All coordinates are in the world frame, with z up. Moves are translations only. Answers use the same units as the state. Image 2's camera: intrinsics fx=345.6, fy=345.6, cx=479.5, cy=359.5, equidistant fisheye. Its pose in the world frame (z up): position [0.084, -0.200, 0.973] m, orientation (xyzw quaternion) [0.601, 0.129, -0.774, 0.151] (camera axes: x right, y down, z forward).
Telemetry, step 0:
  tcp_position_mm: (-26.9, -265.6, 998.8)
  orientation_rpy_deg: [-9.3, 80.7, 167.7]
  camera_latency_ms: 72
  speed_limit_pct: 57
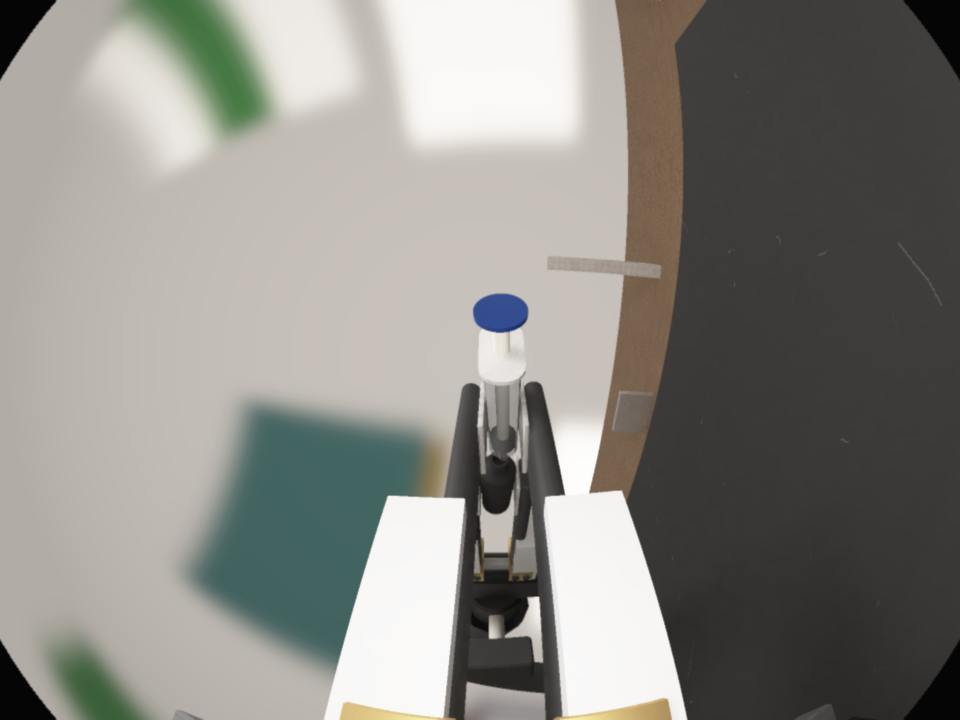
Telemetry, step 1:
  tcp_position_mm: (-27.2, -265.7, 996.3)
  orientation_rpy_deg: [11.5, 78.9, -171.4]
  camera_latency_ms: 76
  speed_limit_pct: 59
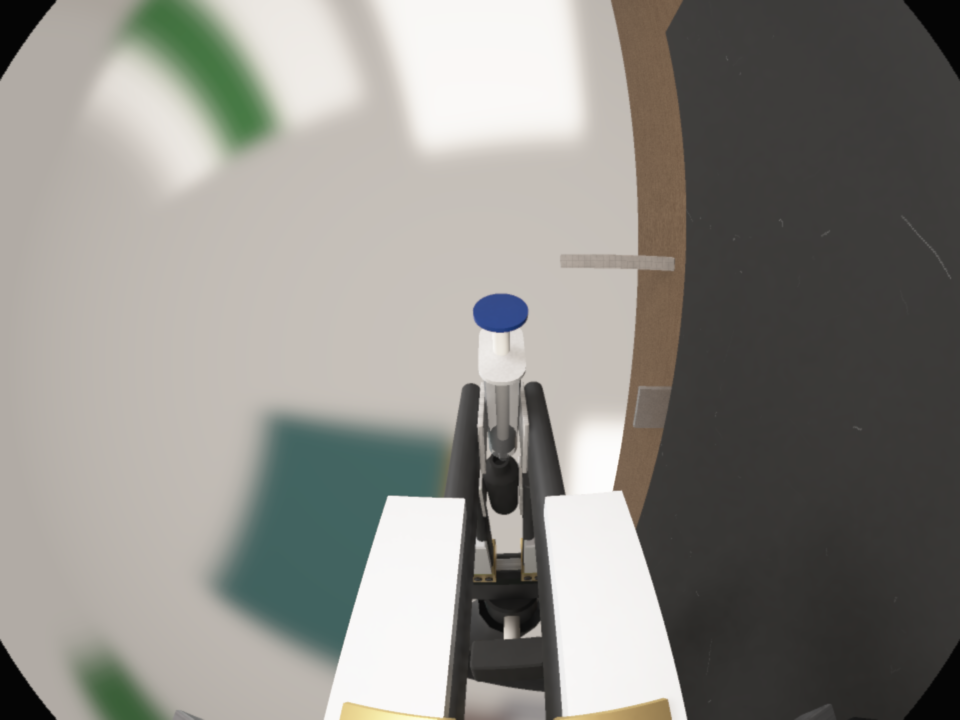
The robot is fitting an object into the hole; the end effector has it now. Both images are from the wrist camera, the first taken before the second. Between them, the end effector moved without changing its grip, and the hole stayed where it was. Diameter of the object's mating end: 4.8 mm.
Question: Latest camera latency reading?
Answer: 76 ms
